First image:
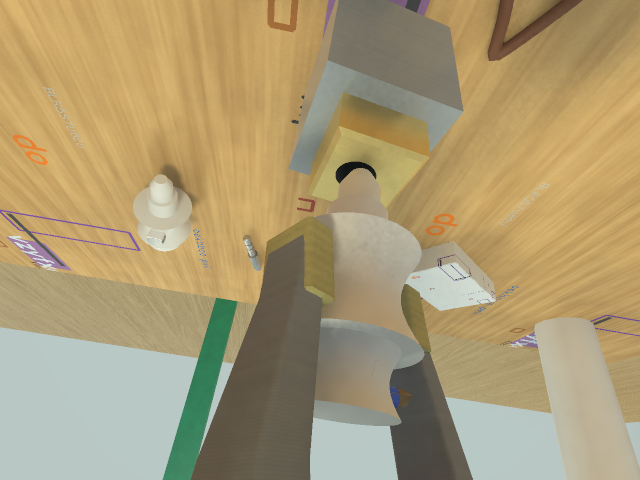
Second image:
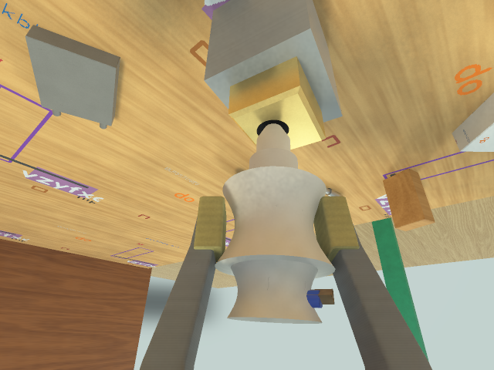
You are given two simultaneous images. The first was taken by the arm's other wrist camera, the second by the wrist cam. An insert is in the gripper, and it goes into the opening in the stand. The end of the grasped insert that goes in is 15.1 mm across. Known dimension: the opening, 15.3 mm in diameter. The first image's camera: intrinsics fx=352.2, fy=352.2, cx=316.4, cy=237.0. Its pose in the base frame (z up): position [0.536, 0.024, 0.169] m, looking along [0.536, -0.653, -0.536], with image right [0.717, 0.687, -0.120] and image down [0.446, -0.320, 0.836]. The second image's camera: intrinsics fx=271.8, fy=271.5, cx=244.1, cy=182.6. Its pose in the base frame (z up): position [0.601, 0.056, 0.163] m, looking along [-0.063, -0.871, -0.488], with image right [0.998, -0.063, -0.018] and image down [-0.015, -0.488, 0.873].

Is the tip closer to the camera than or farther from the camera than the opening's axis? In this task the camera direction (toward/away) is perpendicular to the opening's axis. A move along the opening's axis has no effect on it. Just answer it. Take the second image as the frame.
Closer
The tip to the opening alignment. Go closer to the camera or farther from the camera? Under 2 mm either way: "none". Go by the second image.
Farther
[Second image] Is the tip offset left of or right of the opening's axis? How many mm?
Right, 0.2 mm
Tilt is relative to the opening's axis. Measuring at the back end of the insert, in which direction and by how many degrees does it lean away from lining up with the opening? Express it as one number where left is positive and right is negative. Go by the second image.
+2°
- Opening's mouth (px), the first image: (355, 176)
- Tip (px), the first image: (360, 176)
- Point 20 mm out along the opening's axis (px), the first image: (352, 219)
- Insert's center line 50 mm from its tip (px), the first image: (348, 302)
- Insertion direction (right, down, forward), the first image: [0.12, -0.84, 0.54]
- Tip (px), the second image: (273, 129)
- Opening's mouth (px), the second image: (272, 130)
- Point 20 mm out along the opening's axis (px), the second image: (274, 166)
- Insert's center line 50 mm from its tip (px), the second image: (273, 233)
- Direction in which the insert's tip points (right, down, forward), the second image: [0.05, -0.87, 0.49]
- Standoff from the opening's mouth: 1.3 mm
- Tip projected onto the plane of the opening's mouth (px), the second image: (273, 127)
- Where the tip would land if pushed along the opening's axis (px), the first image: (361, 173)
